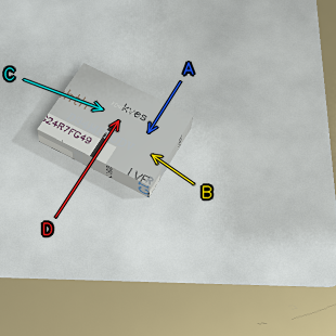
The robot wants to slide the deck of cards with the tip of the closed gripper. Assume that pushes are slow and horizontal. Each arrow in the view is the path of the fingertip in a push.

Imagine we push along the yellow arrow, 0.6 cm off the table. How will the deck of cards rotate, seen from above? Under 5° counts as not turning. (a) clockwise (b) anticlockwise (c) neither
c
